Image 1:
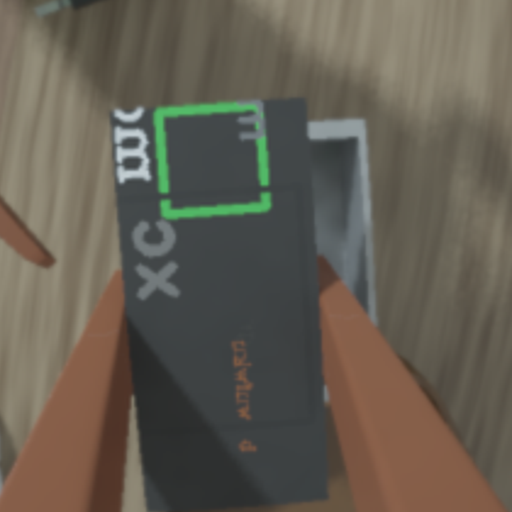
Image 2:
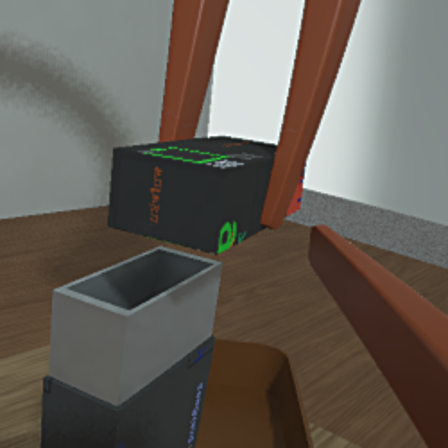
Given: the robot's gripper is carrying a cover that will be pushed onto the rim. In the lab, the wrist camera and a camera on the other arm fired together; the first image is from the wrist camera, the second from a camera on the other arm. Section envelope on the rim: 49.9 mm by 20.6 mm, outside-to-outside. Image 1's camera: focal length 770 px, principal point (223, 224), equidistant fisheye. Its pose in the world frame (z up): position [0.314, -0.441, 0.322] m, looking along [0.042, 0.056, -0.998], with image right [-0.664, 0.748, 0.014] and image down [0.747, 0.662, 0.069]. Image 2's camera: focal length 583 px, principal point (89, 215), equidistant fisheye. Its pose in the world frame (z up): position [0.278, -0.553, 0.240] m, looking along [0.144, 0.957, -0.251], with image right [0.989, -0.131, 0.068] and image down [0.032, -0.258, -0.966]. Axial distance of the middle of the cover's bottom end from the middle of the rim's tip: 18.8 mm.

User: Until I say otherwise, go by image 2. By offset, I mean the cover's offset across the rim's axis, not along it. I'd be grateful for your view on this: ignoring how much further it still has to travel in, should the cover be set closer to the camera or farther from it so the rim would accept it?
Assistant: farther

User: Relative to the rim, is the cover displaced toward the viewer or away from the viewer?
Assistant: Toward the viewer

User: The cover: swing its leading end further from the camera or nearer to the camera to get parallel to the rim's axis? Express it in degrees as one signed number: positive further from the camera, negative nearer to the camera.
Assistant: 0.0

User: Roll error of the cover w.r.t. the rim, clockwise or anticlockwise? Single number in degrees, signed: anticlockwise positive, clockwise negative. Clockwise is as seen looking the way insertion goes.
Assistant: 0.0
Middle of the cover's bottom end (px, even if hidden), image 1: (221, 295)
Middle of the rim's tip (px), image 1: (315, 265)
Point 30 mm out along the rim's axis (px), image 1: (344, 291)
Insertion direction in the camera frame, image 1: [-0.01, -0.07, 1.00]
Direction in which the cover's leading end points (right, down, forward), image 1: [-0.01, -0.07, 1.00]
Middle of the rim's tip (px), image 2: (146, 275)
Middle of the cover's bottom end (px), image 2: (216, 217)
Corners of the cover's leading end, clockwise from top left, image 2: (107, 227), (216, 192), (299, 210), (217, 255)
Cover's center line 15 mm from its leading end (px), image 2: (224, 154)
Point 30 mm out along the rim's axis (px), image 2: (157, 159)
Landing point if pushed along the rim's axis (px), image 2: (206, 291)
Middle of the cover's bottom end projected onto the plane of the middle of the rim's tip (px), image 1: (220, 278)
